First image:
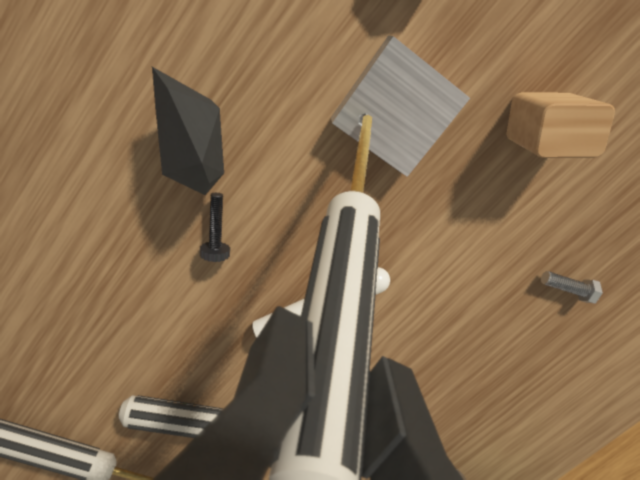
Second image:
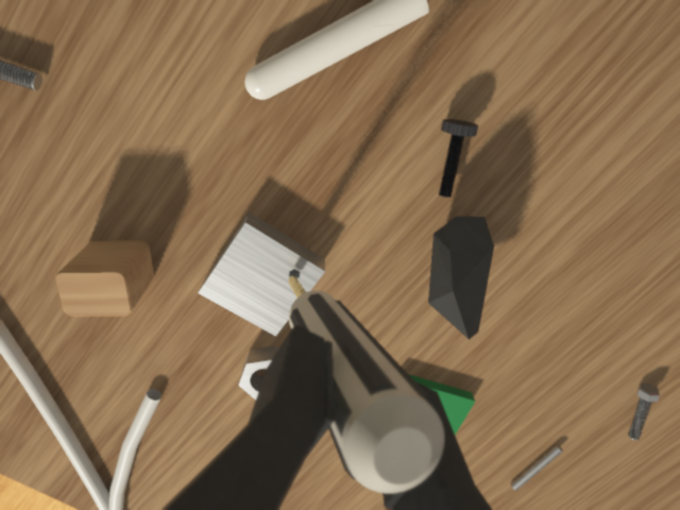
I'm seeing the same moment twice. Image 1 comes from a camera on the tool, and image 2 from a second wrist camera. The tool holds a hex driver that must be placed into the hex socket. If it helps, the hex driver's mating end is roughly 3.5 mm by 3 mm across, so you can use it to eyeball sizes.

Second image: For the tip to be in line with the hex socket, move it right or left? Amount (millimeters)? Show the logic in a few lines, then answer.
Tip at x=292, y=280, hex socket at x=294, y=274
Gap along the axis ≈ 2.9 mm
Pushed straight in, it lands at x=292, y=276
Its miss has a component of 1.4 px left
Scale that way ≈ 2.73 px/mm
Offset = 1.4 / 2.73 = 0.5 mm
Answer: Right, 0.5 mm
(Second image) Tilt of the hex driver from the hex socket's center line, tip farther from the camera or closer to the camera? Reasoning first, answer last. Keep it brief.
Tip at x=292, y=280
50 mm back along its center line: x=313, y=313
If it were straight, that would be at x=282, y=364
The difference has a component of 47.5 px closer to the camera
At about 3.1 px/mm, that's 47.5 / 3.1 = 15.3 mm
Its back end leans asin(15.3 / 50) = 18° that way, so its tip points farther from the camera
Answer: Farther
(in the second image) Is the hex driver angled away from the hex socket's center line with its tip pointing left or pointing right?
Left
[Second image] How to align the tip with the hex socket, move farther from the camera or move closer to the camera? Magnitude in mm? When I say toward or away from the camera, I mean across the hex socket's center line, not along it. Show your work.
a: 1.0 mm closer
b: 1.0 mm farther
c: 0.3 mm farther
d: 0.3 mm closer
The second image: tip at x=292, y=280, hex socket at x=294, y=274
The first image: tip at x=367, y=118, hex socket at x=364, y=120
Let g be the gap along the axis, d the offset away from the second image's camera, and s the offset to the right in the second image
s ≈ -0.5 mm
In the second image it looks 2.2 mm out along the axis: 0.45 g + 0.89 d = 2.2
In the first image it looks 0.2 mm out along the axis: 0.22 g - 0.74 d - 0.64 s = 0.2
Solving: g = 2.9 mm, d = 1.0 mm
Answer: a
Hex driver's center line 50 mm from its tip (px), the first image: x=354, y=208
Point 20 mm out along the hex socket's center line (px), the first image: x=372, y=132
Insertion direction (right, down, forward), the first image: [-0.03, -0.42, 0.91]
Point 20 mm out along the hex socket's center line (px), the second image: x=291, y=301
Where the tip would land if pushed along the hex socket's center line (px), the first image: x=366, y=117
